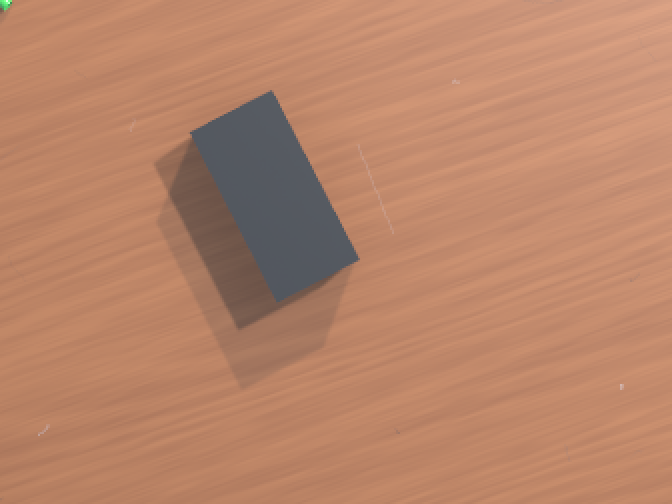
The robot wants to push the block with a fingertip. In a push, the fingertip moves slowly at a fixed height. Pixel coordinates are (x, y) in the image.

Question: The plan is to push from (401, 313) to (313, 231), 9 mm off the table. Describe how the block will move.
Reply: It slides along with almost no turn.
